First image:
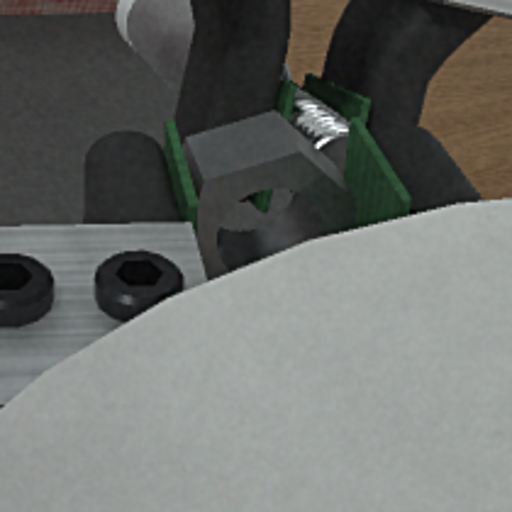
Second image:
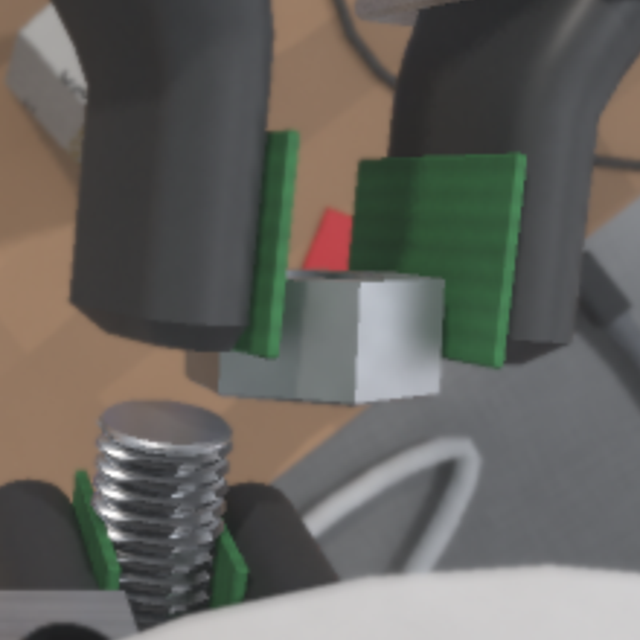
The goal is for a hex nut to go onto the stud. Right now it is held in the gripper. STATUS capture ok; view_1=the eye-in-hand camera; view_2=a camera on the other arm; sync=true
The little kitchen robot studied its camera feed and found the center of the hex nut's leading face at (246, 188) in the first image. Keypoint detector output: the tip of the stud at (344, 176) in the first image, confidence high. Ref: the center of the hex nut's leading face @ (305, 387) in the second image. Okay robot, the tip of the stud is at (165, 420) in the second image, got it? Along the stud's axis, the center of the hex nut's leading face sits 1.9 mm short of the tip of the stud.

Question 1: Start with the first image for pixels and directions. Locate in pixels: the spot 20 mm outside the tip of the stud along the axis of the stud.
(435, 254)
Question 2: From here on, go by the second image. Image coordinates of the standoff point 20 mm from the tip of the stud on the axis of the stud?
(191, 148)
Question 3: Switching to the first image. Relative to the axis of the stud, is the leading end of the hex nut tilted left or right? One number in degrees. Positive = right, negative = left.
2
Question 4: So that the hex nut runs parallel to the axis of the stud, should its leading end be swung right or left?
left
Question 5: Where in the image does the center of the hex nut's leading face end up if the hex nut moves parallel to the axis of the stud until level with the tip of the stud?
(240, 181)
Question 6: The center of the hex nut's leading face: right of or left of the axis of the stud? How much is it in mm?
11 mm left
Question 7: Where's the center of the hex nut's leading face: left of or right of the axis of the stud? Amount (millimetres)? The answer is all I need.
11 mm left
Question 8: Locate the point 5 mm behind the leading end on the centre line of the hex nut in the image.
(259, 215)
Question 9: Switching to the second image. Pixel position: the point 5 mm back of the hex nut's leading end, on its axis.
(308, 321)
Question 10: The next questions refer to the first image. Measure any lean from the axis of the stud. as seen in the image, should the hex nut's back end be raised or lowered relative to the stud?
it should be raised.
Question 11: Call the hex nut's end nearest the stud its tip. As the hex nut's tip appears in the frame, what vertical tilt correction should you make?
Tip tilted down
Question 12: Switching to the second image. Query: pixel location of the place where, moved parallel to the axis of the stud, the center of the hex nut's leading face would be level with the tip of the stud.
(302, 410)
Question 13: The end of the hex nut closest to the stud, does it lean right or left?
It leans right.
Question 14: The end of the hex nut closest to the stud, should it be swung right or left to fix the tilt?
It should be swung left.
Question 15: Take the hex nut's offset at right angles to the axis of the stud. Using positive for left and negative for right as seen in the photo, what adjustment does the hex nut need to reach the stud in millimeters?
+10 mm
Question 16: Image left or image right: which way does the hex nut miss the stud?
Image right
